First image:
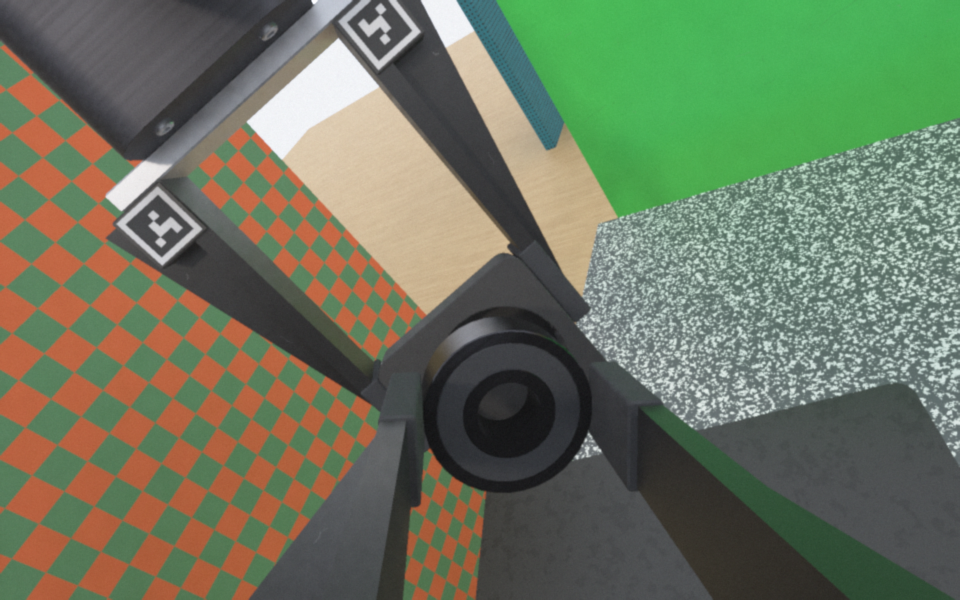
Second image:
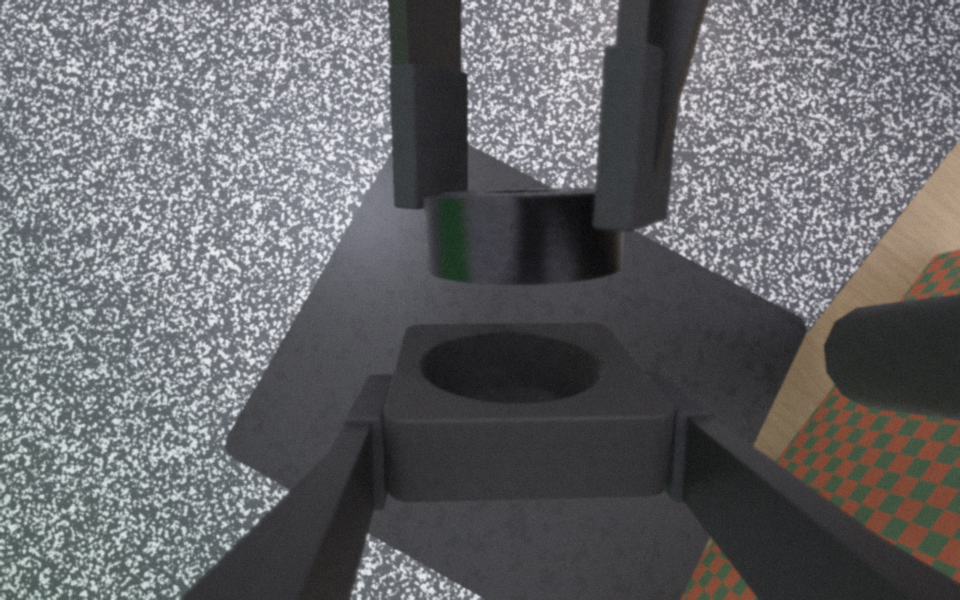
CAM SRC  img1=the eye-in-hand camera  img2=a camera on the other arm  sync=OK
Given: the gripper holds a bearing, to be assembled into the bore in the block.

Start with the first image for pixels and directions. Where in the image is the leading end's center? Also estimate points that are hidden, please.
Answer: (498, 392)

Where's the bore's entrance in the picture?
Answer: (504, 373)

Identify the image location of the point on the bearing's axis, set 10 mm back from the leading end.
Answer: (505, 405)

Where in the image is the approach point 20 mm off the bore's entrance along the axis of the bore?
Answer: (512, 394)

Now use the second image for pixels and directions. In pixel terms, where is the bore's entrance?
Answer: (510, 362)

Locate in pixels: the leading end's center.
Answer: (523, 266)

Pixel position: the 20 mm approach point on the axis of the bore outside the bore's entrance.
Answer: (512, 279)

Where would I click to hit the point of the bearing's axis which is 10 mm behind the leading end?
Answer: (523, 219)

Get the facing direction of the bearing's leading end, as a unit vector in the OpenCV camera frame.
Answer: [0.03, 0.97, 0.23]

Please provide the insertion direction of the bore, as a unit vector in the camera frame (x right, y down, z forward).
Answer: [-0.01, 0.96, 0.28]

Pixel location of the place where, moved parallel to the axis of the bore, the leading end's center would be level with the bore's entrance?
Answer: (520, 369)

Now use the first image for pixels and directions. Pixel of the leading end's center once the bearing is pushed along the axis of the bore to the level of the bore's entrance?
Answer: (490, 367)

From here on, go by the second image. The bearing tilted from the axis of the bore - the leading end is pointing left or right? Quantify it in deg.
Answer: 2° right

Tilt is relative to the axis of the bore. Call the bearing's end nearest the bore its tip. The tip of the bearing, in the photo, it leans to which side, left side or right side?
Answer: right

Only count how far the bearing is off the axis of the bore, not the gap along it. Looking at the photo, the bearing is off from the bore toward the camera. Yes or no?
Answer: Yes

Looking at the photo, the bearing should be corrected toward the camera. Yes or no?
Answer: No

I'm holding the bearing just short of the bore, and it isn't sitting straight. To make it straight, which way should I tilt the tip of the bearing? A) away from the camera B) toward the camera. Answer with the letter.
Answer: A

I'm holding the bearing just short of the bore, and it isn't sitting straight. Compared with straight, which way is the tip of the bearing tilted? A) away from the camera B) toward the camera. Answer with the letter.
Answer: B

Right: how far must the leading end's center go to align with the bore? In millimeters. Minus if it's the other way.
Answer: -2.4

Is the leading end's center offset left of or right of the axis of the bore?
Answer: Right
